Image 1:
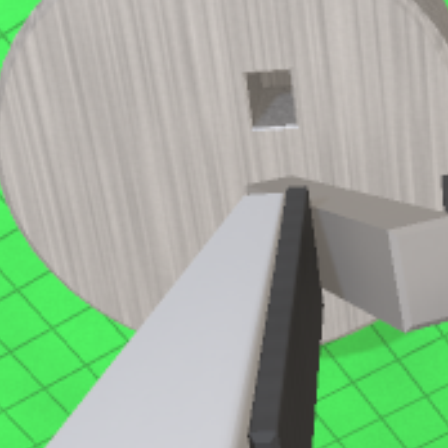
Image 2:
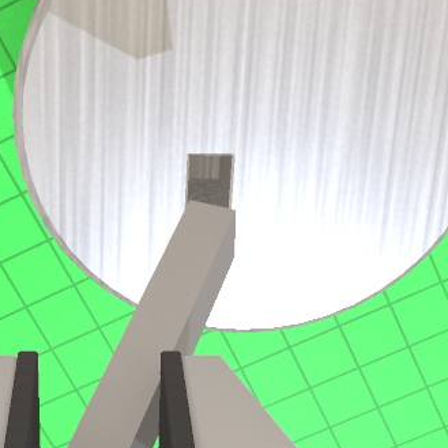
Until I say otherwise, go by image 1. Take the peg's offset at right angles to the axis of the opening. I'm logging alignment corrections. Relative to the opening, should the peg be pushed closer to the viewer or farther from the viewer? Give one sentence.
It should be pushed closer to the viewer.

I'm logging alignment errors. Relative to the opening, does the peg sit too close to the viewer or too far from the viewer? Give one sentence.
It sits too far from the viewer.

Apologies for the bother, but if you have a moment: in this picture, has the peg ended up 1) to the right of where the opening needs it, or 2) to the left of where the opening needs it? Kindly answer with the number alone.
1

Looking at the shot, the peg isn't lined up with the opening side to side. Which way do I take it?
Left

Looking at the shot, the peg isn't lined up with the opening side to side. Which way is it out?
Right

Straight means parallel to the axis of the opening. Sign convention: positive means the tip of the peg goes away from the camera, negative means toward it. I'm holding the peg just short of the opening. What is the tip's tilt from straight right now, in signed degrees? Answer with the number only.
29

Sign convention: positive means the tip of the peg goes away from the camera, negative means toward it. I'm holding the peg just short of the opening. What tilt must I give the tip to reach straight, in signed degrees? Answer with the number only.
-29

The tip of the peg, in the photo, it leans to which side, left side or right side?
left

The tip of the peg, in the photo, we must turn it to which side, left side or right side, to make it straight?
right
